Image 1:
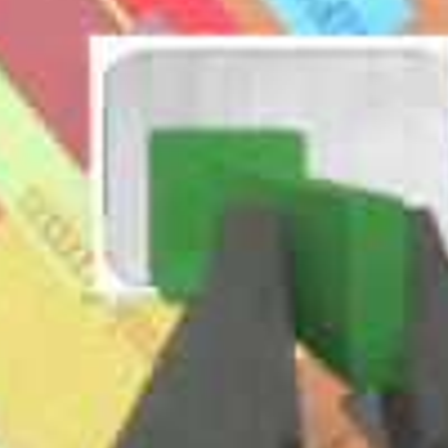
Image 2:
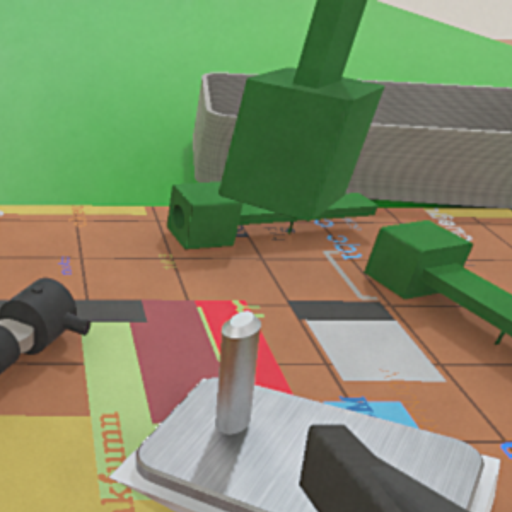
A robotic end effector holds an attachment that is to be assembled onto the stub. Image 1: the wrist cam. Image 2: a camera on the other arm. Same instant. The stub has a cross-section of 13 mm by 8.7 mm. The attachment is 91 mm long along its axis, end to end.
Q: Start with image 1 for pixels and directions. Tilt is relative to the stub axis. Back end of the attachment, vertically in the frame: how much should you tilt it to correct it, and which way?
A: 4°, down

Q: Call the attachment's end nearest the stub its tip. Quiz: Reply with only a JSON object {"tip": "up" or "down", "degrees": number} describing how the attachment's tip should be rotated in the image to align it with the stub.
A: {"tip": "up", "degrees": 4}

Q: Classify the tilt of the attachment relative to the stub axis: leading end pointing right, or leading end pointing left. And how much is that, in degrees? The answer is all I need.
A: 10° left

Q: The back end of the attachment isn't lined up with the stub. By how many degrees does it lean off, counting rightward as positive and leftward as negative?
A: +10°
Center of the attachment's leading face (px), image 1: (211, 205)
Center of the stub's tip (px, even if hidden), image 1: (180, 181)
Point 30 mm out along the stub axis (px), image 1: (171, 206)
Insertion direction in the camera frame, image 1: [0.02, -0.13, 0.99]
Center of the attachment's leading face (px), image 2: (282, 195)
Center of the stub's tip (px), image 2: (241, 319)
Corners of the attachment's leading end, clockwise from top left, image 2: (215, 195), (259, 171), (346, 195), (309, 223)
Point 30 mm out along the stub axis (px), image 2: (252, 198)
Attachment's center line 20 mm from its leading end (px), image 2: (313, 95)
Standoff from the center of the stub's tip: 31.3 mm
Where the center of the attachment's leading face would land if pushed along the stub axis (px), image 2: (267, 324)
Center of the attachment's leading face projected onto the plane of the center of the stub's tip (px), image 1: (215, 179)
